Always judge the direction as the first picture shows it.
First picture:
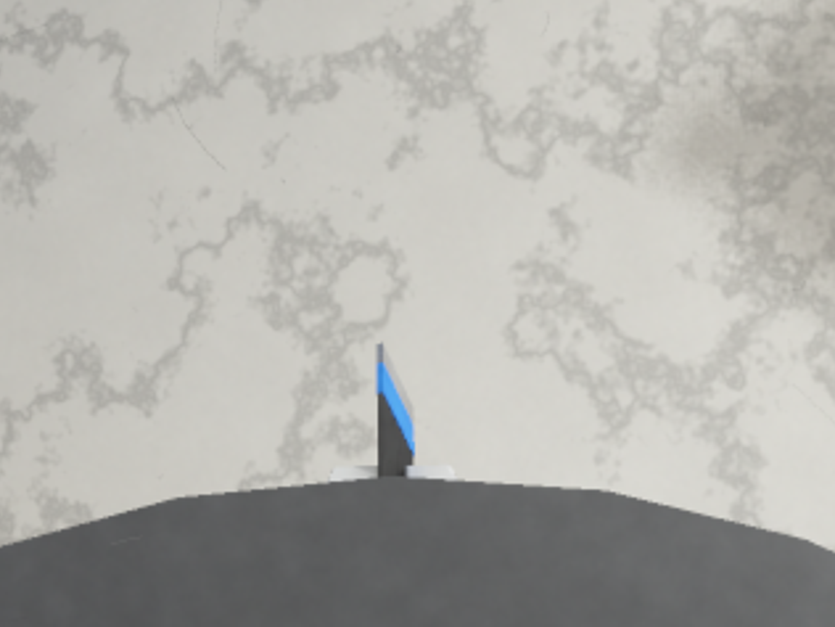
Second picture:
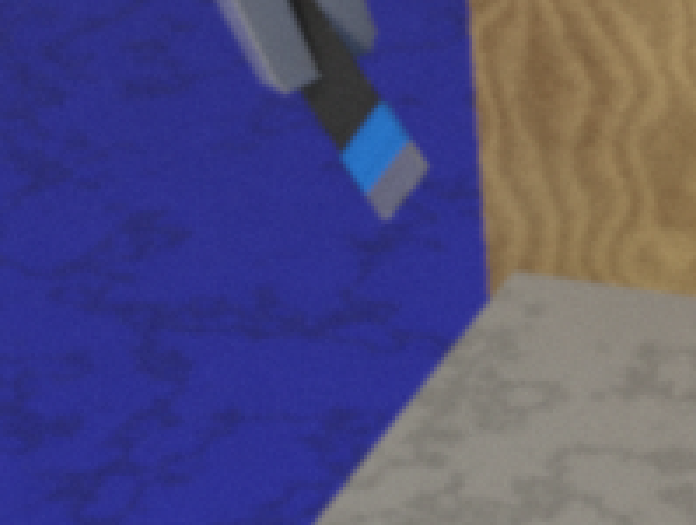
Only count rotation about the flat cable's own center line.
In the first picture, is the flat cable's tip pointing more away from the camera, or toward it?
away
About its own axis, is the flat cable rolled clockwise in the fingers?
no
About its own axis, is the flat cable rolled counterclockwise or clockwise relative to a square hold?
counterclockwise
